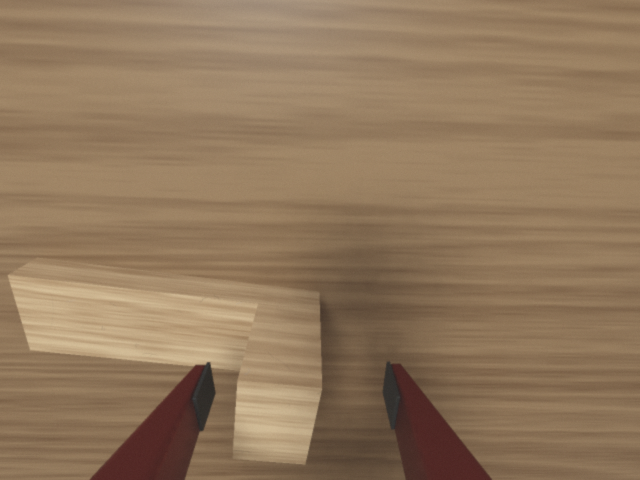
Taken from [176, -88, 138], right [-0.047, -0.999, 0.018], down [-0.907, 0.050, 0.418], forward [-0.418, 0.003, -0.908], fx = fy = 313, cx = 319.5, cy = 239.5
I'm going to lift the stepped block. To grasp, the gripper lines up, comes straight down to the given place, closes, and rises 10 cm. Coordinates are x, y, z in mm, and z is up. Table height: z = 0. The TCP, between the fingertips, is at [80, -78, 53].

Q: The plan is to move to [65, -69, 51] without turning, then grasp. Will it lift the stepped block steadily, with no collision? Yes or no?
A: Yes

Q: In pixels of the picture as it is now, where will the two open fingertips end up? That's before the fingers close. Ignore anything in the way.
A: [201, 403] and [361, 401]
